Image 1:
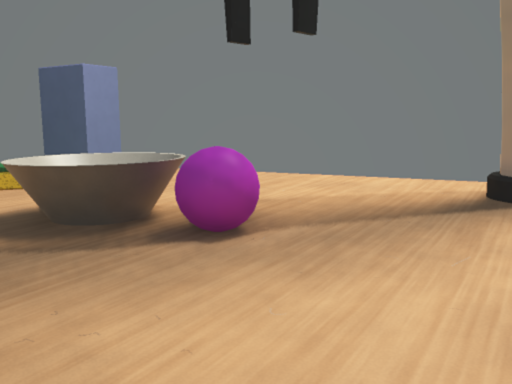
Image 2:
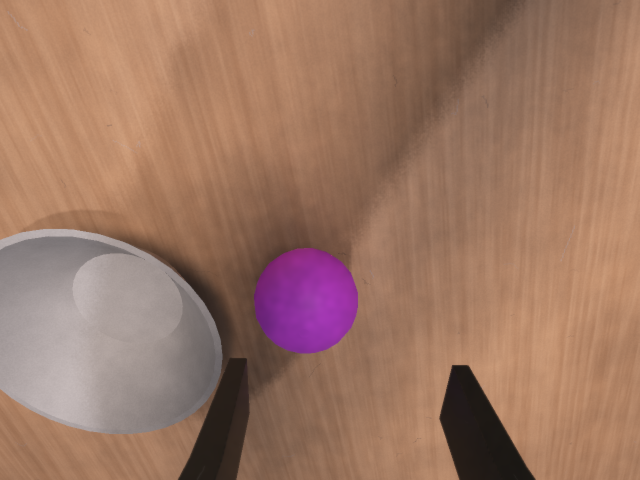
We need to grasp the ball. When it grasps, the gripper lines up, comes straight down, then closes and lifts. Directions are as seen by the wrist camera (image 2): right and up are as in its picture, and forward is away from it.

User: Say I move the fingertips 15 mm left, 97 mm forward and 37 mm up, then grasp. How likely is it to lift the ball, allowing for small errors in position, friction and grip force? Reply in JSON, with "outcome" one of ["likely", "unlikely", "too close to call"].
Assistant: {"outcome": "unlikely"}

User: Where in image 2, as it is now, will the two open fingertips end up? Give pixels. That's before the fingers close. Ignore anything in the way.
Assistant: (253, 240) and (354, 244)

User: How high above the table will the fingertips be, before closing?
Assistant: 17 mm

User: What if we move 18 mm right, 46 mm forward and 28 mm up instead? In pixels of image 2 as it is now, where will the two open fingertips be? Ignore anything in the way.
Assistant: (317, 265) and (453, 270)

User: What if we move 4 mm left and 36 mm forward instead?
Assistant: (254, 348) and (399, 352)
